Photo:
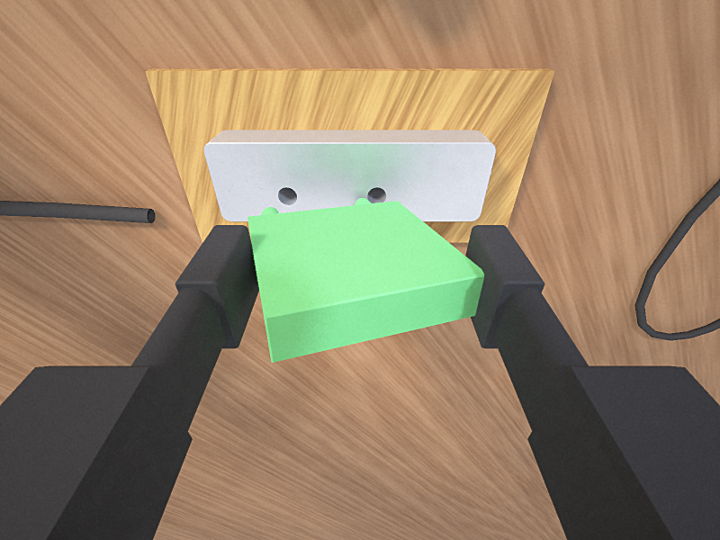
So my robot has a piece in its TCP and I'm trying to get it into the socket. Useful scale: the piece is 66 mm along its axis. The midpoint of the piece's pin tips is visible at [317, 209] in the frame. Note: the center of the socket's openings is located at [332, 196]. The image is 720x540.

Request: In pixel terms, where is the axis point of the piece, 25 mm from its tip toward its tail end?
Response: [335, 237]
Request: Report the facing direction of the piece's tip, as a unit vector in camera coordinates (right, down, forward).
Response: [-0.33, -0.50, 0.80]
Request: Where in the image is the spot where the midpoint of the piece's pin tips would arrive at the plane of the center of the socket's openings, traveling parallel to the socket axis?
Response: [319, 200]
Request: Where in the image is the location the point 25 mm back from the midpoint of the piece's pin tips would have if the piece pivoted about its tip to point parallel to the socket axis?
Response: [309, 245]
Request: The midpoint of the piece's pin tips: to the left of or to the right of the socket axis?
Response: Left
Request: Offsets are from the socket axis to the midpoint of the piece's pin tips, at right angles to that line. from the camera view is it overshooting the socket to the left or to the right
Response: to the left
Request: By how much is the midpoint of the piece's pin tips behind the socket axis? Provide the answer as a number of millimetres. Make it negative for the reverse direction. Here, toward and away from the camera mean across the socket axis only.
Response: 3
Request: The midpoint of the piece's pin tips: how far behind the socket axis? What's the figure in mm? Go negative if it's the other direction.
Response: 3
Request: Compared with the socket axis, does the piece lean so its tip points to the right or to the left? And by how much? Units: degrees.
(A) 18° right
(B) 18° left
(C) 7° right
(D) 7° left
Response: B
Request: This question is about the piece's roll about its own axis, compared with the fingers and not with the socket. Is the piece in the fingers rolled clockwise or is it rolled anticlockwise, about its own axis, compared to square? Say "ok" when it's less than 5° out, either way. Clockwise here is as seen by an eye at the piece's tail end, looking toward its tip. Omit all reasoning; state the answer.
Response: ok
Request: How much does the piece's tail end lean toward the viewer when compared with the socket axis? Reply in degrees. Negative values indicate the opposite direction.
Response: 9
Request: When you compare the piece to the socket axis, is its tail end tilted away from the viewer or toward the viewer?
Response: Toward
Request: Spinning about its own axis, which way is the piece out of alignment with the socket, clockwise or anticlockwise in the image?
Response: It's out clockwise.
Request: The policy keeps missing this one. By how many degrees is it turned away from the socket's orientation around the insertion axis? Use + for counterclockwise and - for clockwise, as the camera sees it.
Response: -2°
